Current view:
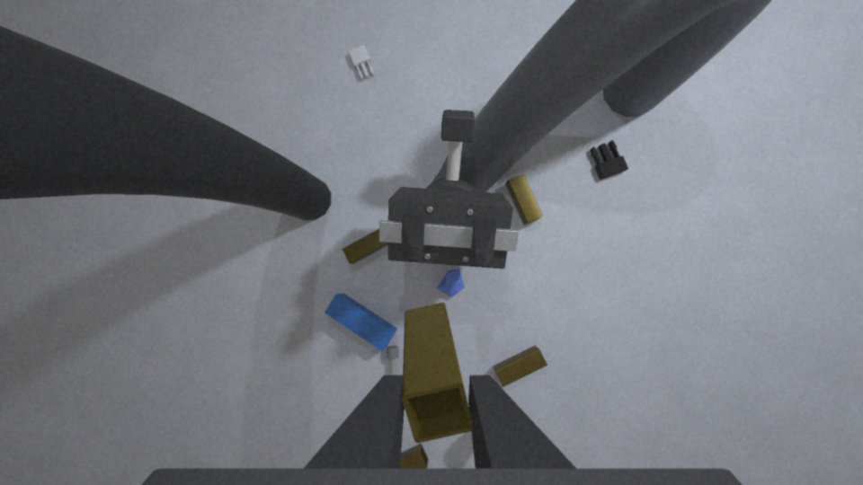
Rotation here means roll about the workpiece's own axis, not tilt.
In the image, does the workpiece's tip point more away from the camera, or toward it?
Away

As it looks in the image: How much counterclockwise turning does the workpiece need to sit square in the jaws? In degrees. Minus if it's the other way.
-12

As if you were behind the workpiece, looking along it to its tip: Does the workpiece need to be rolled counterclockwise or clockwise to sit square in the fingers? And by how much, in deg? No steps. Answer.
Clockwise, 12 degrees
